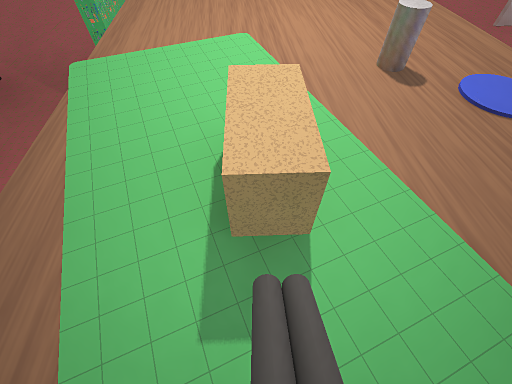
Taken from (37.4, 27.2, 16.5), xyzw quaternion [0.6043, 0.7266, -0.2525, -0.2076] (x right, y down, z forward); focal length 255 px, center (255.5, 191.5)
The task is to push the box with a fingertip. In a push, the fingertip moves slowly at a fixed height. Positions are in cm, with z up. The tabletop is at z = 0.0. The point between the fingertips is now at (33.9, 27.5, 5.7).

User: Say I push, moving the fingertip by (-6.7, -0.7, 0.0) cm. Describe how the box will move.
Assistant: It slides along with almost no turn.

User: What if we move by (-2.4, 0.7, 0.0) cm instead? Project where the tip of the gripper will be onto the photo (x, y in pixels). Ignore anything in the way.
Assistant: (301, 241)
